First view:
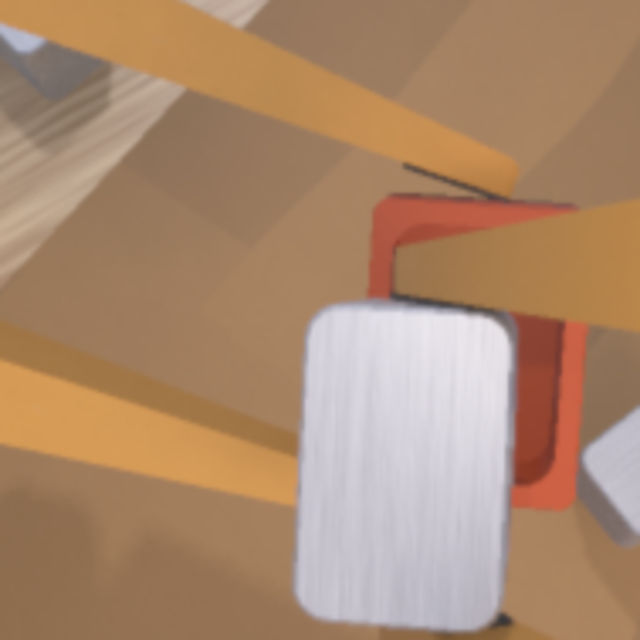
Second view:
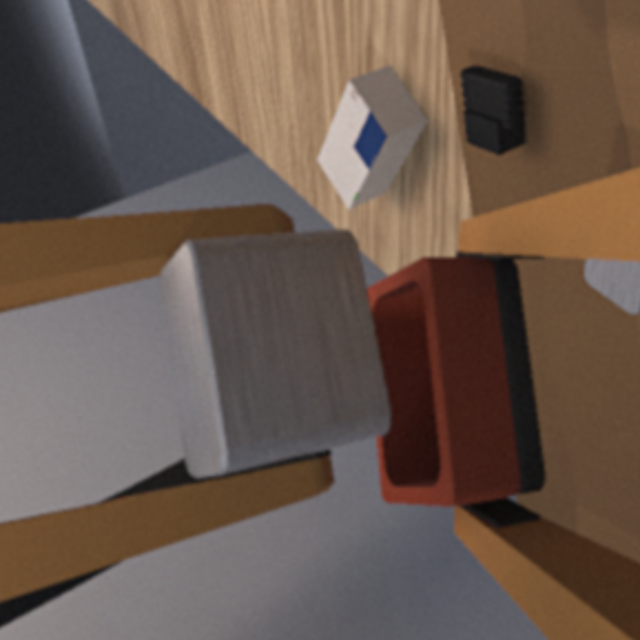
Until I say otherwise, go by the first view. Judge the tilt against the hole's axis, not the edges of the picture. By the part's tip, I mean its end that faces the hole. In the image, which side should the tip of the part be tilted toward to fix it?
Left

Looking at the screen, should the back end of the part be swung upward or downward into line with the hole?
downward

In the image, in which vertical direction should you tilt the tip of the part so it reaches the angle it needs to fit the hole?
Up

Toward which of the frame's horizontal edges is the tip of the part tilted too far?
Toward the bottom edge

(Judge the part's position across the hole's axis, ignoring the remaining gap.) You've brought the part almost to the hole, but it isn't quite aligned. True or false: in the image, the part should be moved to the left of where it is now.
False

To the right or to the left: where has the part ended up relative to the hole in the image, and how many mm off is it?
To the left, 7.8 mm

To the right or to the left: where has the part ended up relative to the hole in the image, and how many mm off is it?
To the left, 7.8 mm

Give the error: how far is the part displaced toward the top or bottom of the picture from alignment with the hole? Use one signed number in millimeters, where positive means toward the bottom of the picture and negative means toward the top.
+10.2 mm

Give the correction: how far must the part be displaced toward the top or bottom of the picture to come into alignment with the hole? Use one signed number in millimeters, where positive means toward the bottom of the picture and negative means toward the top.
-10.2 mm

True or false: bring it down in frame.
False
